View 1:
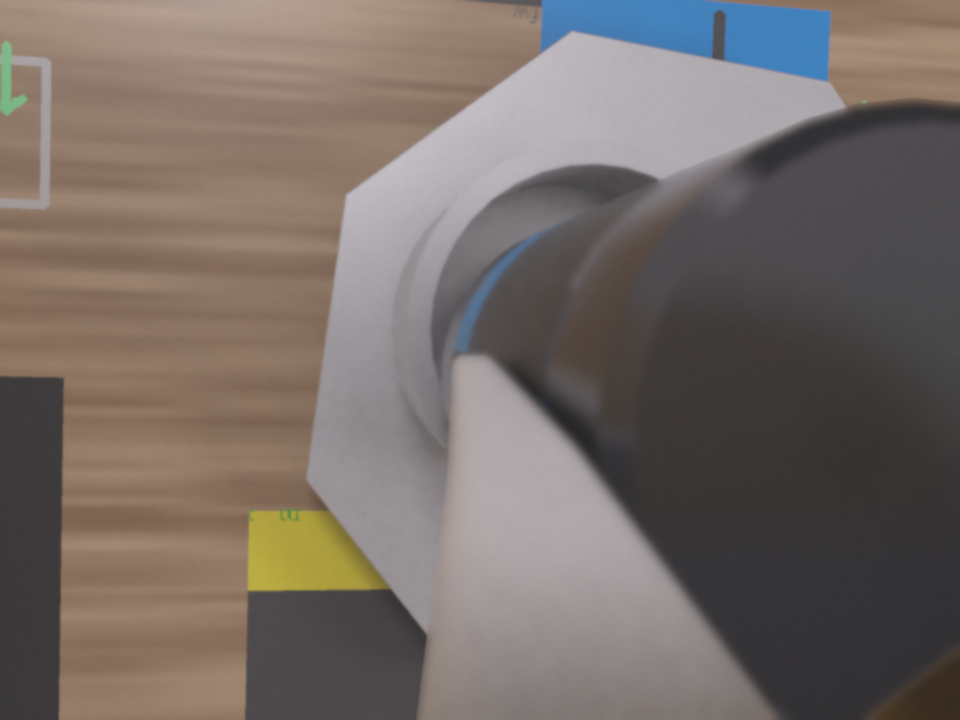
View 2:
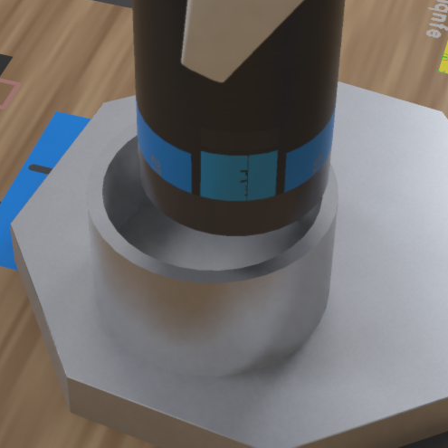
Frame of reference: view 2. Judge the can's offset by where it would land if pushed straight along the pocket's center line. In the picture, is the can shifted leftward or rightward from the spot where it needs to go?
It's shifted rightward.
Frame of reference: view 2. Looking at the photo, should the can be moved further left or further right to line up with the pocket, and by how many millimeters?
Further left, 5.4 mm
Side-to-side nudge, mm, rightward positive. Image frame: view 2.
-5.4 mm
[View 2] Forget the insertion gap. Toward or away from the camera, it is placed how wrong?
Too much toward the camera
